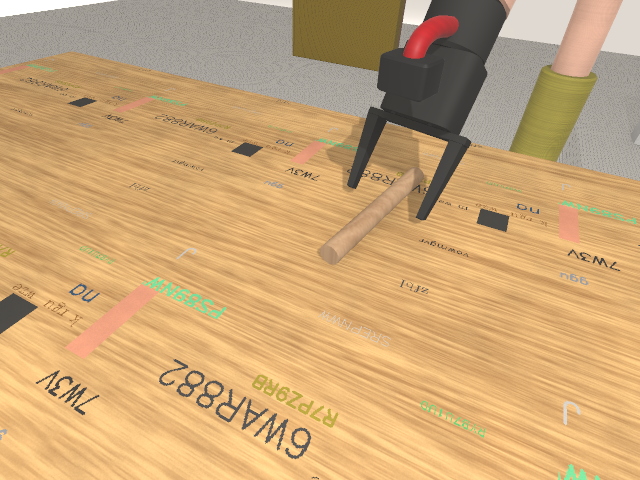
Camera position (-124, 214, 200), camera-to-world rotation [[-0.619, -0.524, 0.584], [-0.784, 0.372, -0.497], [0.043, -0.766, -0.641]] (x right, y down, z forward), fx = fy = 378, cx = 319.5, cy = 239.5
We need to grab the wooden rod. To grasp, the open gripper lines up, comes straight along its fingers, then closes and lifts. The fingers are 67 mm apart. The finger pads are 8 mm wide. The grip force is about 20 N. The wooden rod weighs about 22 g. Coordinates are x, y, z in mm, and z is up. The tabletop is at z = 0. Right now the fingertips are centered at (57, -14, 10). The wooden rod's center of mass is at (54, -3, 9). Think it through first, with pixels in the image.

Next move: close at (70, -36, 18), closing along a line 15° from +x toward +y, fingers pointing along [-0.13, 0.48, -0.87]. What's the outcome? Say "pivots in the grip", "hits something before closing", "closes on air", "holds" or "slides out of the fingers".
Open fingertips: (362, 169) and (425, 194)
Their height above the table: 18 mm
Way in: clear.
The fingers overlap it by 1 mm from their tips.
They meet a corner or a slope.
That's too steep for friction to hold.
Answer: slides out of the fingers
